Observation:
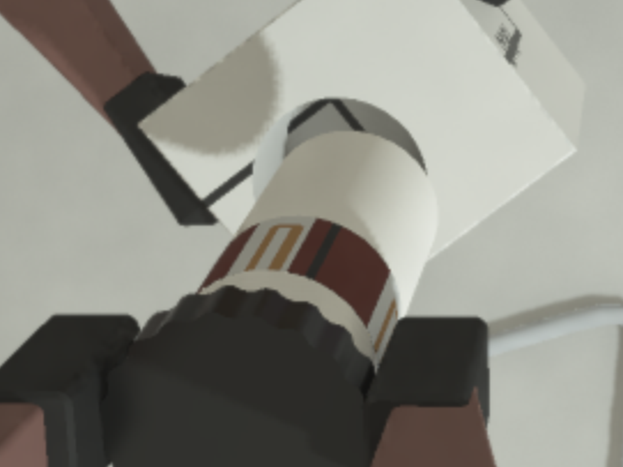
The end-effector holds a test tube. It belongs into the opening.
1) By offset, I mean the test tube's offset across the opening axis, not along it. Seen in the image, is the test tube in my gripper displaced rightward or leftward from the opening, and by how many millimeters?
Rightward, 6.0 mm

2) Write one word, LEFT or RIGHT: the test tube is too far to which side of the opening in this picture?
RIGHT

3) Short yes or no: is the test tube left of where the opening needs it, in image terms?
No

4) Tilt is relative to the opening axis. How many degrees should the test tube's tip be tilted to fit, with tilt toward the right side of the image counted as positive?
-3°

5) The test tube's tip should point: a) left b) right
a

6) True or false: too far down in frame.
False

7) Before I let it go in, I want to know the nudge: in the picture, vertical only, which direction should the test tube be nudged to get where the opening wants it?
Down

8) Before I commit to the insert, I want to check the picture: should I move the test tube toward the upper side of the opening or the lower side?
Move it toward the lower side in the picture.

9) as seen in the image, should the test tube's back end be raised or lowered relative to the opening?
it should be raised.

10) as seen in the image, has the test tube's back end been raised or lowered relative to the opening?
it's been lowered.

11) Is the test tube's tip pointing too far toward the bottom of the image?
No
